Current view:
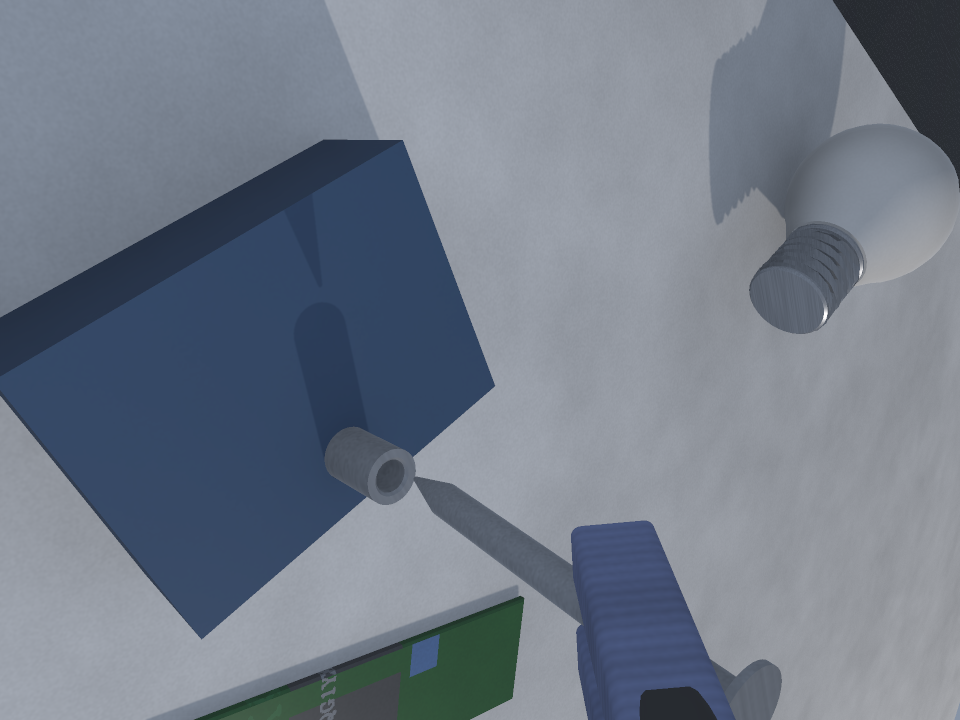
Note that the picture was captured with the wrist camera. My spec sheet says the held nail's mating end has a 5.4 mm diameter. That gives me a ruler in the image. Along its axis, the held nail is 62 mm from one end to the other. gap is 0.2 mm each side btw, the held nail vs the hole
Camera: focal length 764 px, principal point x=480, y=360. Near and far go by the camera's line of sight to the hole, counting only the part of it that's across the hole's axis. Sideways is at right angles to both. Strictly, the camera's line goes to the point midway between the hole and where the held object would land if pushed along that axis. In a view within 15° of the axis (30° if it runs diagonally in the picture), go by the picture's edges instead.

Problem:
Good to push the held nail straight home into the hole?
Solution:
No. Tilt the held nail's rear end 5° toward the top of the picture, pivoting on its tip. Move the held nail 1.5 mm toward the bottom of the picture and 1.0 mm nearer to the camera. Then guide it straight in.

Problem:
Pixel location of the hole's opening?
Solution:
x=392, y=477

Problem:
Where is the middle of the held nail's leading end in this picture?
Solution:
x=415, y=478

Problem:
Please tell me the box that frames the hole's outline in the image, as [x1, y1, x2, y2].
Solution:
[378, 460, 406, 493]

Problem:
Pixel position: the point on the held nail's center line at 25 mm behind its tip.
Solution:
x=515, y=550

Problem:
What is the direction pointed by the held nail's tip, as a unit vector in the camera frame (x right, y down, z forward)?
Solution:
[-0.62, -0.28, 0.74]

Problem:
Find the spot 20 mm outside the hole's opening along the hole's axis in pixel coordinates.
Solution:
x=472, y=520

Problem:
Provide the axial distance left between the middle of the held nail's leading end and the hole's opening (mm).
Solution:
4.1

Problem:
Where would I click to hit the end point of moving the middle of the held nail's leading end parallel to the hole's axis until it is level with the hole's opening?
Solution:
x=400, y=470

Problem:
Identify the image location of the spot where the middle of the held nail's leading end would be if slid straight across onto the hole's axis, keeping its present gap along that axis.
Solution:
x=407, y=485
